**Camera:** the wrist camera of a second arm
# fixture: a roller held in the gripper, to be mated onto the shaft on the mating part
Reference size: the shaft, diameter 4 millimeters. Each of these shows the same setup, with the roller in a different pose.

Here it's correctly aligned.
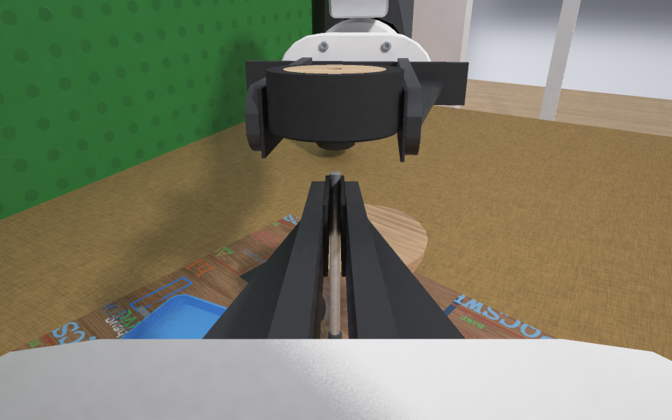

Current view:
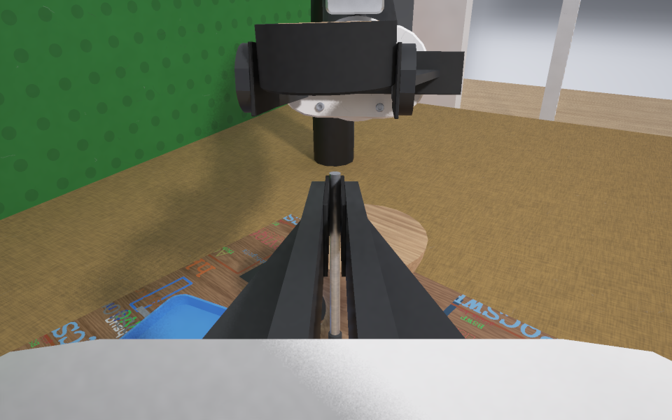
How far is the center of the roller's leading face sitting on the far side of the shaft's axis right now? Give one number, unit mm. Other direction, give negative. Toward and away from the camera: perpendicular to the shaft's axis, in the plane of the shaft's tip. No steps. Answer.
1.4
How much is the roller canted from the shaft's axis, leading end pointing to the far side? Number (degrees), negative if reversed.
0.8
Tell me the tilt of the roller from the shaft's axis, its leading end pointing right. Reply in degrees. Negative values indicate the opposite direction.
1.5

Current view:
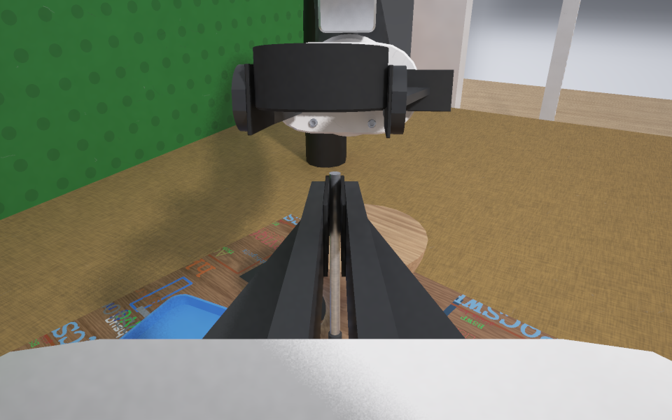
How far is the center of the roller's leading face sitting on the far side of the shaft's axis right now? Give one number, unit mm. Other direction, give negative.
3.6
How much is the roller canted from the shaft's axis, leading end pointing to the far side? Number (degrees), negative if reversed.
-6.3
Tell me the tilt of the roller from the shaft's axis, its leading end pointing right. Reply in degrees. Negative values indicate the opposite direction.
-0.2

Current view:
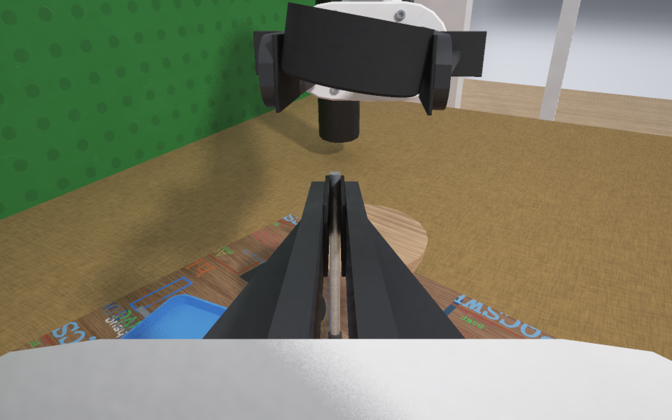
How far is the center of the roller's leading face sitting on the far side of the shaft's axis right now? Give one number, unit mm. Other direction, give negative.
-4.1
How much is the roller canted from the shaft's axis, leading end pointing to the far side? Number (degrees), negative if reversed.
1.6
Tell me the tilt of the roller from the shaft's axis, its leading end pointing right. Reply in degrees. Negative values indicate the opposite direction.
-9.8

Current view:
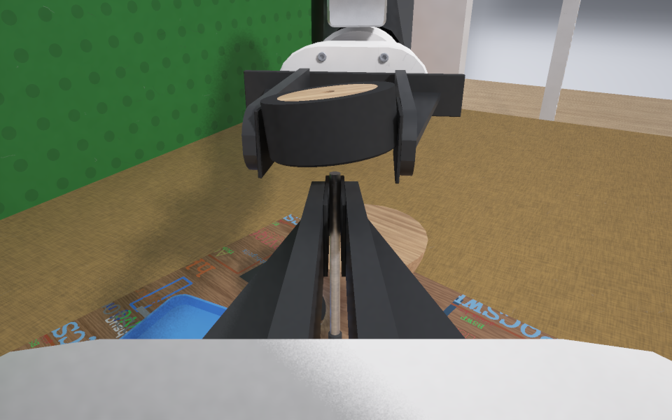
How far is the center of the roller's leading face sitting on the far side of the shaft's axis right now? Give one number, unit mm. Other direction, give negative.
0.0
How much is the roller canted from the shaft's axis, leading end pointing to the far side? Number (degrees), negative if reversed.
-0.8
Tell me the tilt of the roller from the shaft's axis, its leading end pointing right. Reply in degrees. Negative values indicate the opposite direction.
6.8

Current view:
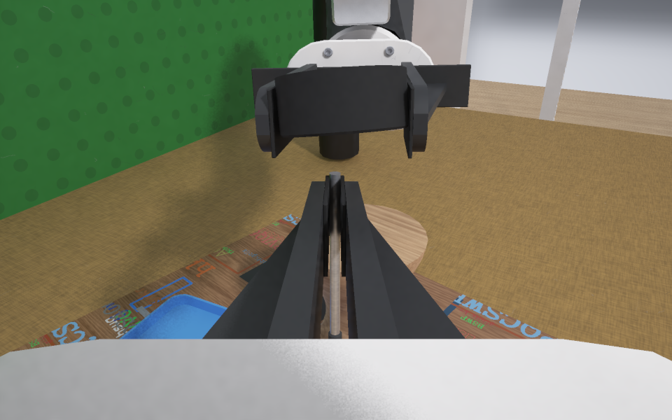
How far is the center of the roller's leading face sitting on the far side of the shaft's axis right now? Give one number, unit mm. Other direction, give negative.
2.9
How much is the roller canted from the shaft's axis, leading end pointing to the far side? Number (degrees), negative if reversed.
-10.4
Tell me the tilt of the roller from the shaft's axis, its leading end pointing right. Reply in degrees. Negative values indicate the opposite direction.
4.6

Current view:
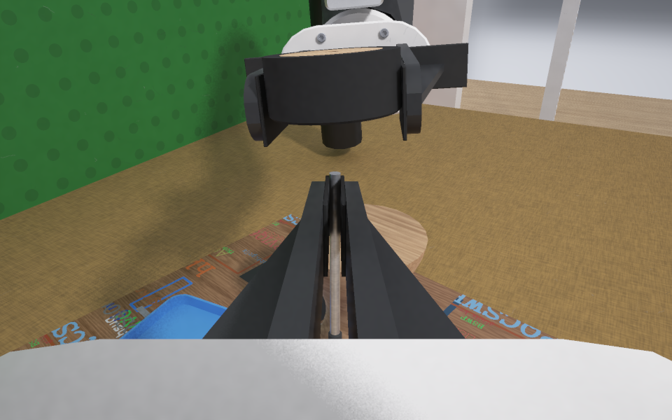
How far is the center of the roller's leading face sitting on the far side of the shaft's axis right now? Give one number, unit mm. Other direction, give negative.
1.1
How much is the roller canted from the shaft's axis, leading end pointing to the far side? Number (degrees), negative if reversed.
-0.2
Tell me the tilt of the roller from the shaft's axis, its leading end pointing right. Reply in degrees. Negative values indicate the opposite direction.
4.0

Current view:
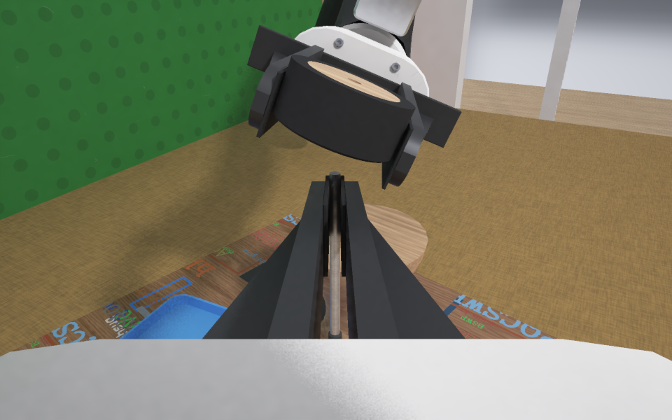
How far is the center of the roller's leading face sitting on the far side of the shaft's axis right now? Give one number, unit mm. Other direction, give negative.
3.7
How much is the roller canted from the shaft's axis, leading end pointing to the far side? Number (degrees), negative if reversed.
2.1
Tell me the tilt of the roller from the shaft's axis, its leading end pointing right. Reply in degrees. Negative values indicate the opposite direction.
-21.7
